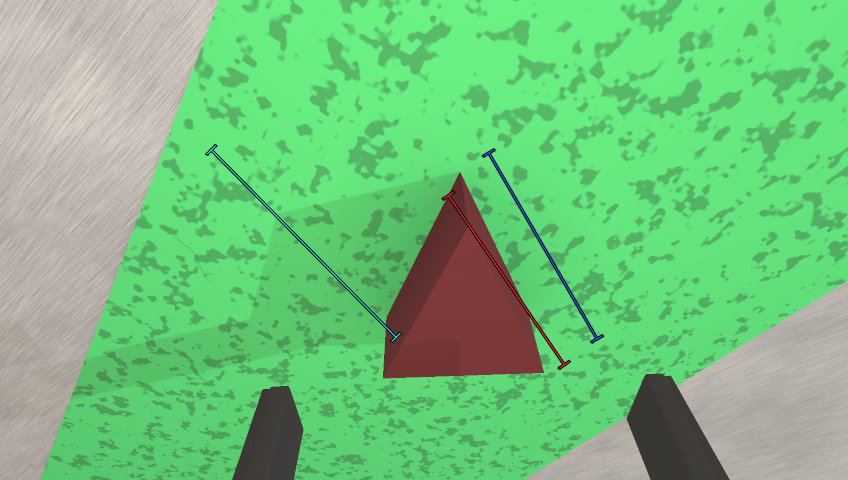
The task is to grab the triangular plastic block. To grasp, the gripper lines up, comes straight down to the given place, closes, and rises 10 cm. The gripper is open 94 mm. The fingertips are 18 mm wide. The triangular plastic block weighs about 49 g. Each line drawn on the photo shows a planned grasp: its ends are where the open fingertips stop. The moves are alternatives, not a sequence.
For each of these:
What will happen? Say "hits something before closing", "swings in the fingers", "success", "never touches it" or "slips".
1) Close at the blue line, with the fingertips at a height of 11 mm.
never touches it
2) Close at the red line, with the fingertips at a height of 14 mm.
success
